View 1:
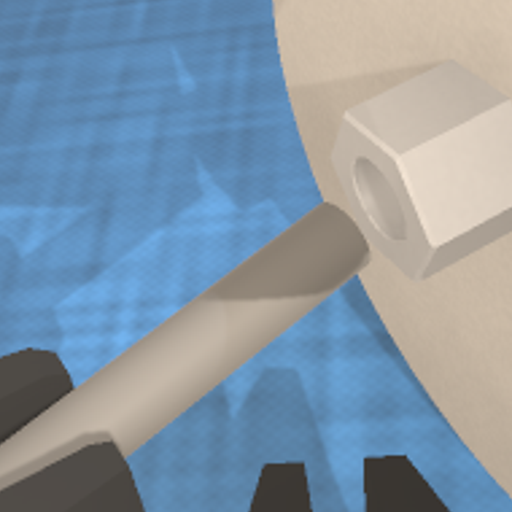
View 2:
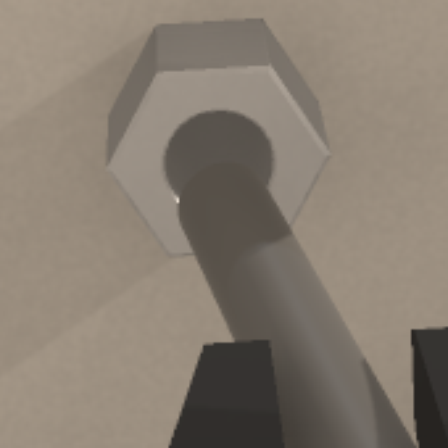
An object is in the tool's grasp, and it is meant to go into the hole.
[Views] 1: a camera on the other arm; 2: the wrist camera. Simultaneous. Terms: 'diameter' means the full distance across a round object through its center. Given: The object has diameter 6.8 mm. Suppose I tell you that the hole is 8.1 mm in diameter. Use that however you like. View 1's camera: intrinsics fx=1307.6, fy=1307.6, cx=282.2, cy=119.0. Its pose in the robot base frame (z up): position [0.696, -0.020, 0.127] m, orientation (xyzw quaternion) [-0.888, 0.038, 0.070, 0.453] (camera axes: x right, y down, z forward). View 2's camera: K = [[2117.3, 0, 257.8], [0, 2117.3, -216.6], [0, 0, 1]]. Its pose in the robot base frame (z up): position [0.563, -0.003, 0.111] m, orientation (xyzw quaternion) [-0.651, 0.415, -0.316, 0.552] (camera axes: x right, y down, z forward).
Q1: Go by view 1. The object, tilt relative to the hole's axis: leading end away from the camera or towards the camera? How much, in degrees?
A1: away, 5°
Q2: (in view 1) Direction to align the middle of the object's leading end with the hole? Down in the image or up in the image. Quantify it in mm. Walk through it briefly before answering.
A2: Leading end at [343, 234], hole at [377, 199]
Gap along the axis ≈ 4.0 mm
Pushed straight in, it lands at [380, 214]
Its miss has a component of 14.5 px down in the image
Scale that way ≈ 11.31 px/mm
Offset = 14.5 / 11.31 = 1.3 mm
Final answer: up, 1.3 mm
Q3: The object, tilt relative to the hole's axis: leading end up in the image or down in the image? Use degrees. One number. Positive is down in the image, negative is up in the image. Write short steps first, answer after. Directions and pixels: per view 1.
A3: Leading end at [343, 234]
30 mm back along its center line: [67, 448]
If it were straight, that would be at [32, 397]
The difference has a component of 60.6 px down in the image
At about 12.67 px/mm, that's 60.6 / 12.67 = 4.8 mm
Its rear end leans asin(4.8 / 30) = 9° that way, so its leading end points up in the image
Final answer: -9
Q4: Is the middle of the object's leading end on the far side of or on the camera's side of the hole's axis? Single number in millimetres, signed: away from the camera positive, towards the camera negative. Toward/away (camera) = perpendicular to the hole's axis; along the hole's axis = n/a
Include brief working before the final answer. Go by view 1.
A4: View 1: leading end at [343, 234], hole at [377, 199]
View 2: leading end at [223, 205], hole at [219, 163]
Let g be the gap along the axis, d the offset away from view 1's camera, and s the offset downward in view 1
s ≈ 1.3 mm
In view 1 it looks 4.1 mm out along the axis: 0.93 g + 0.36 d = 4.1
In view 2 it looks 0.0 mm across the axis (right is positive): -0.75 d + 0.66 s = 0.0
Solving: g = 4.0 mm, d = 1.1 mm
Final answer: +1.1
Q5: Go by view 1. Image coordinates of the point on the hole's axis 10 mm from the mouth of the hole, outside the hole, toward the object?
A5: [281, 249]
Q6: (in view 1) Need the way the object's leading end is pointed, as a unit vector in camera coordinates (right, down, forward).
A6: [0.74, -0.52, 0.42]
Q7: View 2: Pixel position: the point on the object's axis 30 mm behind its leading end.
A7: [332, 415]
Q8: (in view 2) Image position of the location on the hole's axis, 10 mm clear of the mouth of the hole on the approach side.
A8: [224, 216]
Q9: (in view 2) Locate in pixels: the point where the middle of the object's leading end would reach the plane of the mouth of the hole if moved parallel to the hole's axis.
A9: [221, 185]
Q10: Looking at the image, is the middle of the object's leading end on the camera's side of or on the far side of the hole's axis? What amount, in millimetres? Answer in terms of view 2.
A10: far side, 1.7 mm
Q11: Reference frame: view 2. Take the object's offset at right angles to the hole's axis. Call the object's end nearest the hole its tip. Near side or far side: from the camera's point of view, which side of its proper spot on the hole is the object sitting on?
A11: Far side
